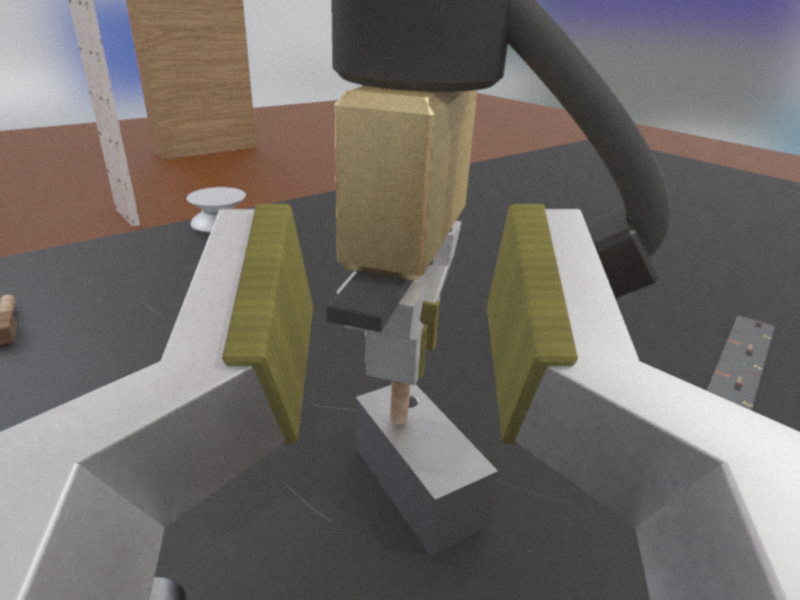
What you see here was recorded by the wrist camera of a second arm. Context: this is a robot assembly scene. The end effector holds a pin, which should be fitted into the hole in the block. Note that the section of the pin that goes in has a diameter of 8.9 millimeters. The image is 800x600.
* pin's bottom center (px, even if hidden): (398, 419)
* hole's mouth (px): (408, 401)
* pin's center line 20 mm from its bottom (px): (400, 389)
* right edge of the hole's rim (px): (418, 401)
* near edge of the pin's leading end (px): (398, 424)
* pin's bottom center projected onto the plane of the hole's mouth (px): (398, 419)
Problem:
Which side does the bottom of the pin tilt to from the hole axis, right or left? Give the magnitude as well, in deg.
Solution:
left, 1°
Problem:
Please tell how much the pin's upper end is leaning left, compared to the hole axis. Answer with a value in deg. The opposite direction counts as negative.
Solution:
-1
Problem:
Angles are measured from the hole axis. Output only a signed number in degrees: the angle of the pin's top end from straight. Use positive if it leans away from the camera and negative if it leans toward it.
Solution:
-7
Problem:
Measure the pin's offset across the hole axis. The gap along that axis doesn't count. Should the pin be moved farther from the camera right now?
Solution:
Yes
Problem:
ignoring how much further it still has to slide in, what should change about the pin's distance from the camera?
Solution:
make it farther
